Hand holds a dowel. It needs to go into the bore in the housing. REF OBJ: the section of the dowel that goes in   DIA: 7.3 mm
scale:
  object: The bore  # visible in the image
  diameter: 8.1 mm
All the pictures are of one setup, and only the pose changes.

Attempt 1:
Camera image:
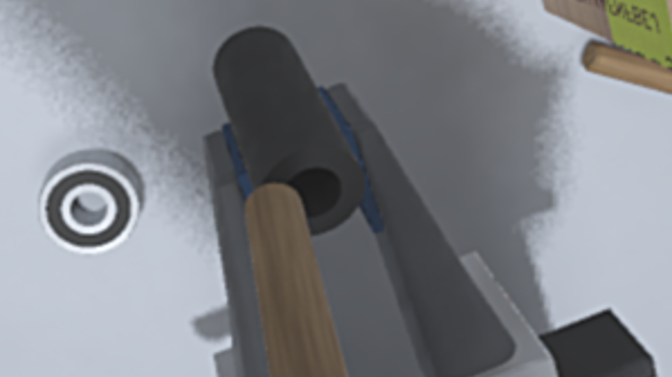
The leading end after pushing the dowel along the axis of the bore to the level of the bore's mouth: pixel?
[267, 192]

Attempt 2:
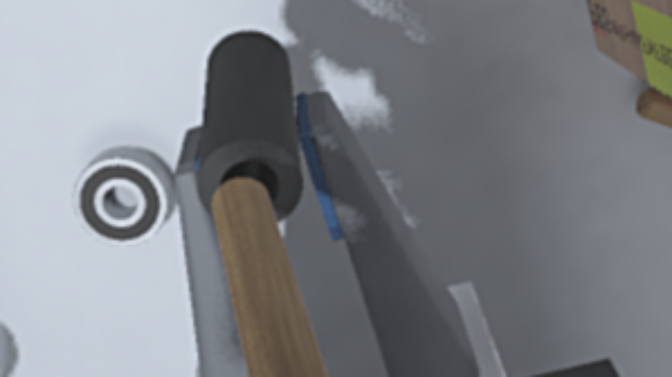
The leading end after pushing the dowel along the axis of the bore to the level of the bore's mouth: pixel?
[239, 169]

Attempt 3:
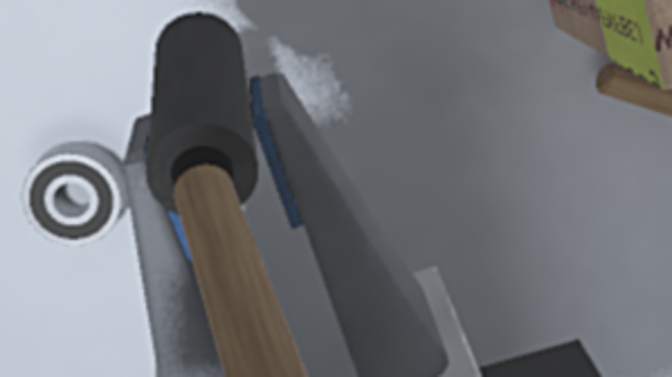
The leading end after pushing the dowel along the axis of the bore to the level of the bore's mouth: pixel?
[201, 174]
